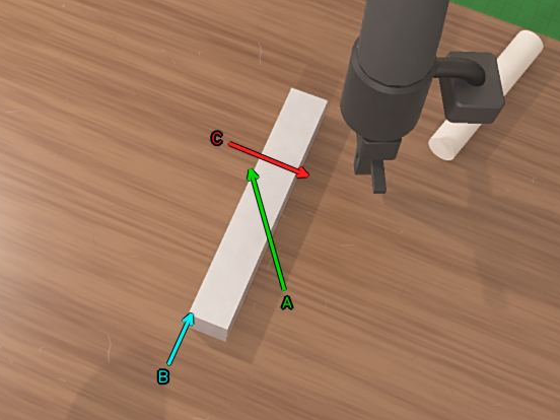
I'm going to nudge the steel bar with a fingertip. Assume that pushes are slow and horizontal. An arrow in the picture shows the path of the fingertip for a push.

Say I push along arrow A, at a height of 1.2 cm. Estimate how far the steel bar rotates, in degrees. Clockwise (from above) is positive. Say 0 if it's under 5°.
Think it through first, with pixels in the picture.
The push goes from (284, 289) to (250, 170).
In the picture, it goes mostly up.
The center of mass is at (259, 210).
The push's line passes through the center of mass.
Pushing up, through the center of mass, slides it with almost no turn.
Answer: 0
